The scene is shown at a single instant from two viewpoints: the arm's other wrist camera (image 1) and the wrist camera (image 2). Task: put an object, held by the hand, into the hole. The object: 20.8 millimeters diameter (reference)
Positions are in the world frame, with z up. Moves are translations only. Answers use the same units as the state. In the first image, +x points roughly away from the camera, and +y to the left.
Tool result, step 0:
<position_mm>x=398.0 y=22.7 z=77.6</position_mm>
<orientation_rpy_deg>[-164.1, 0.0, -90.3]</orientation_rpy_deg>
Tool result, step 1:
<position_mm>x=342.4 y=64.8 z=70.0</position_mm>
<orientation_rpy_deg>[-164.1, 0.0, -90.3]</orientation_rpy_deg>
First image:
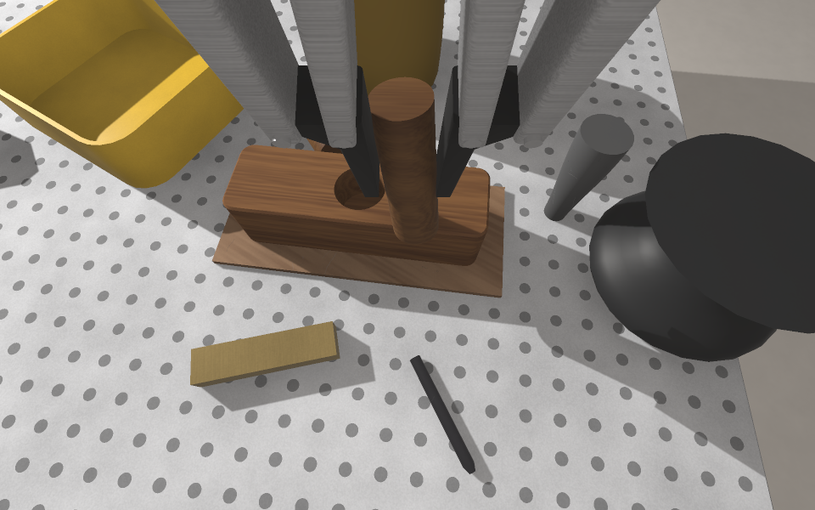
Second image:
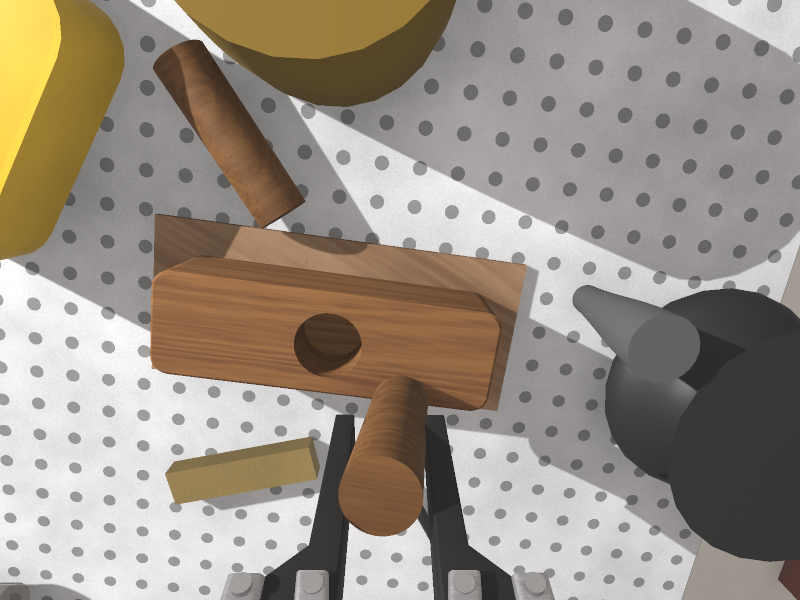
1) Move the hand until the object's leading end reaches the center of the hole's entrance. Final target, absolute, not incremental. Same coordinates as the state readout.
x=364.3 y=91.7 z=68.4

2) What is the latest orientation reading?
[-164.1, 0.0, -90.3]

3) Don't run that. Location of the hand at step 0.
x=398.0 y=22.7 z=77.6
